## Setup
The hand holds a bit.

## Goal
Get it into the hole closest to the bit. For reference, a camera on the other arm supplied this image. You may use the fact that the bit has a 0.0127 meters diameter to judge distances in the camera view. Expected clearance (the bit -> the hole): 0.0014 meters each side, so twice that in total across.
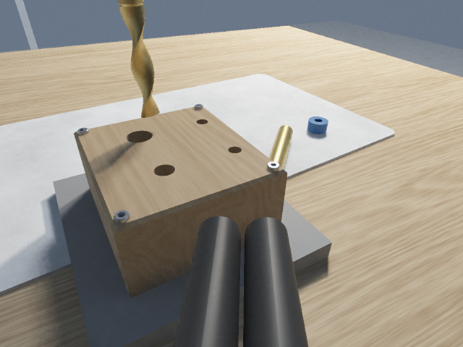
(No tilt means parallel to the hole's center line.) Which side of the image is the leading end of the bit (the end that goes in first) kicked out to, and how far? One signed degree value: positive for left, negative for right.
-2°

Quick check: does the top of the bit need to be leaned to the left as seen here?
No.

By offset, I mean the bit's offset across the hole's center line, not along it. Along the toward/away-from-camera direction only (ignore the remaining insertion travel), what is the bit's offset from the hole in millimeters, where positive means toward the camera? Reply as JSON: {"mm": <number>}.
{"mm": -8.8}

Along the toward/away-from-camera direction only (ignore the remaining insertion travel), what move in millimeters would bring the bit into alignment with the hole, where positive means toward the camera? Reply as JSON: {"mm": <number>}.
{"mm": 8.8}

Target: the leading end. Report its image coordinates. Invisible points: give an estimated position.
(150, 114)

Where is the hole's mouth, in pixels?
(139, 136)

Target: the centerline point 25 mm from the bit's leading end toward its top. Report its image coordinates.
(143, 74)

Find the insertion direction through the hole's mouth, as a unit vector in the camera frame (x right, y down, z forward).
[-0.01, 0.83, 0.56]

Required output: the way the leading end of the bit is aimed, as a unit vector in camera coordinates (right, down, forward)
[0.02, 0.81, 0.58]

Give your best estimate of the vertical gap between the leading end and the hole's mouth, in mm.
9.4

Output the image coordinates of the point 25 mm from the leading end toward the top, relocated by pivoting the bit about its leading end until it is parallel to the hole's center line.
(144, 74)

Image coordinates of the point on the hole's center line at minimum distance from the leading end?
(137, 122)

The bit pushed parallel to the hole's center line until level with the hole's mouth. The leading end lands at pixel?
(152, 128)
